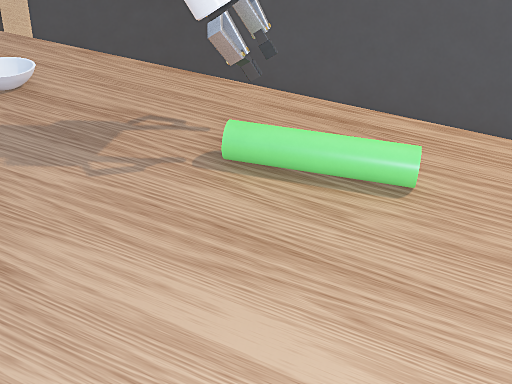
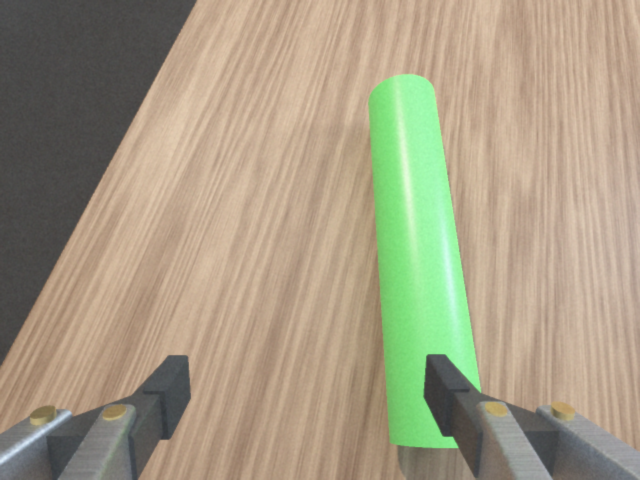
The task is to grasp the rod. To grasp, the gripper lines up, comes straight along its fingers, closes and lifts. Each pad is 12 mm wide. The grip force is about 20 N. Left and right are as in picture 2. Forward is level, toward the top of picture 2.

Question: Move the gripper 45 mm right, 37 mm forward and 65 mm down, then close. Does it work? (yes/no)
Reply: yes

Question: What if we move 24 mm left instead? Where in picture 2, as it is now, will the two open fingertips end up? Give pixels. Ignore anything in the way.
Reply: [108, 376] and [345, 375]

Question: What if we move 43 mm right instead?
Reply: [338, 377] and [566, 376]

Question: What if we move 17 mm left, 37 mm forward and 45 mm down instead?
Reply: [192, 294] and [349, 294]
